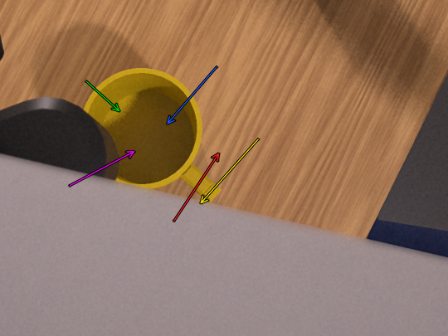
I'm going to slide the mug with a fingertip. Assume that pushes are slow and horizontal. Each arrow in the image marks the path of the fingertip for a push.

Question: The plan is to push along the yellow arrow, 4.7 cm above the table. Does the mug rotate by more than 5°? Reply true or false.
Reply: true
